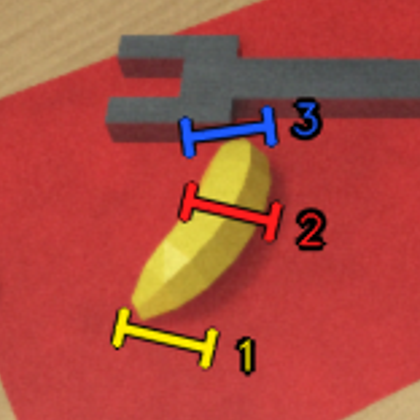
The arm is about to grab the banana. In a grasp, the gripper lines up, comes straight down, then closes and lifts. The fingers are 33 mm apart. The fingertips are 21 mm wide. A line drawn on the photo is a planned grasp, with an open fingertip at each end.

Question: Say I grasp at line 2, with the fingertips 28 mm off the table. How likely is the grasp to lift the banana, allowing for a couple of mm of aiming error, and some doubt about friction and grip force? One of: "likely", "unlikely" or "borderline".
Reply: unlikely
